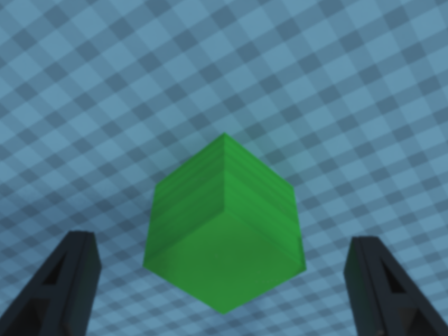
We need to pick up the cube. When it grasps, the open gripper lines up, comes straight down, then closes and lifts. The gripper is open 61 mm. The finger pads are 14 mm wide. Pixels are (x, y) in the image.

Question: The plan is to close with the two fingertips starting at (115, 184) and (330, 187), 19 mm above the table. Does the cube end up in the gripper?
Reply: No.
